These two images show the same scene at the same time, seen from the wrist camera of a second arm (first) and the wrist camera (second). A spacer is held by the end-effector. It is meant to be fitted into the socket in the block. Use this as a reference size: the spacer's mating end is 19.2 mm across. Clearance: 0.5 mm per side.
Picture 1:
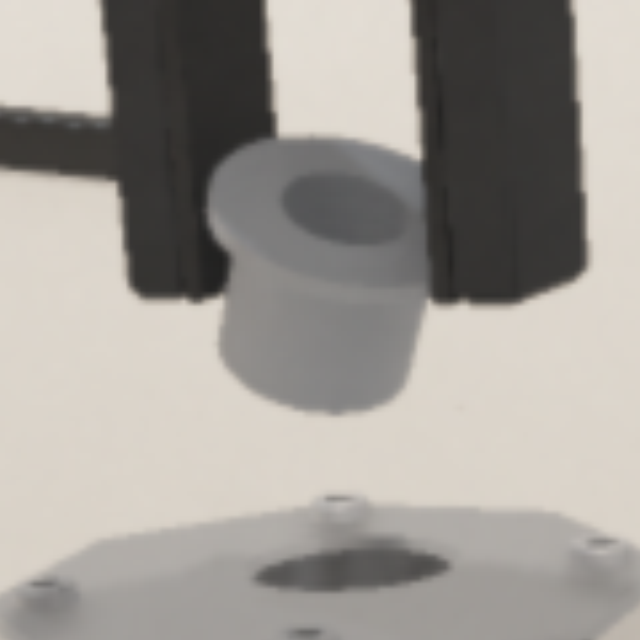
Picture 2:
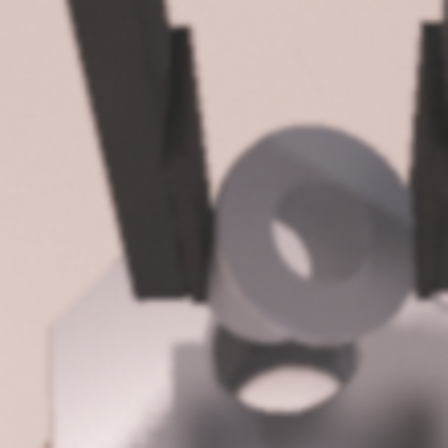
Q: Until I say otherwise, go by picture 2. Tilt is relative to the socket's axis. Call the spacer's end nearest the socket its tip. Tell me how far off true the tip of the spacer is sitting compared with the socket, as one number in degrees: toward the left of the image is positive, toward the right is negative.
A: 23°
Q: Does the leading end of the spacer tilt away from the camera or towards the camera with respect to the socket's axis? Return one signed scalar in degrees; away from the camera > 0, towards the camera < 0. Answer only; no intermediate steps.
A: +18
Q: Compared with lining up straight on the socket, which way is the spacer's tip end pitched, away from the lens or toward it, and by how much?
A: Away from the lens, 18°
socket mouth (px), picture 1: (351, 562)
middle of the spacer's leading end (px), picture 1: (313, 355)
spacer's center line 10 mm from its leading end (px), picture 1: (331, 274)
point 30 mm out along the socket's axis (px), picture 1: (329, 271)
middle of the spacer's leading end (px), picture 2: (264, 266)
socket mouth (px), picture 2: (283, 341)
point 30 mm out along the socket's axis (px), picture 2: (277, 222)
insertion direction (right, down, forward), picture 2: [-0.01, 0.55, 0.84]
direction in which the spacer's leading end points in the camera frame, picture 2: [-0.43, 0.26, 0.86]
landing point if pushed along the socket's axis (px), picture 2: (270, 348)
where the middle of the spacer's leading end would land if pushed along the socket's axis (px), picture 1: (330, 564)
